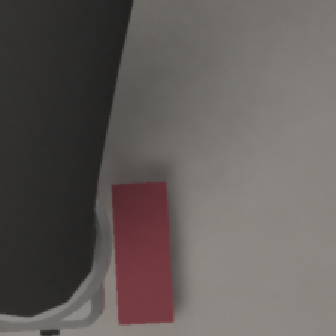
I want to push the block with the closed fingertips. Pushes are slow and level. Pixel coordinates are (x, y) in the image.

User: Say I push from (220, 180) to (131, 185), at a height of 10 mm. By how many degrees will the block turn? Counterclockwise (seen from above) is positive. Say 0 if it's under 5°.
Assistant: 22
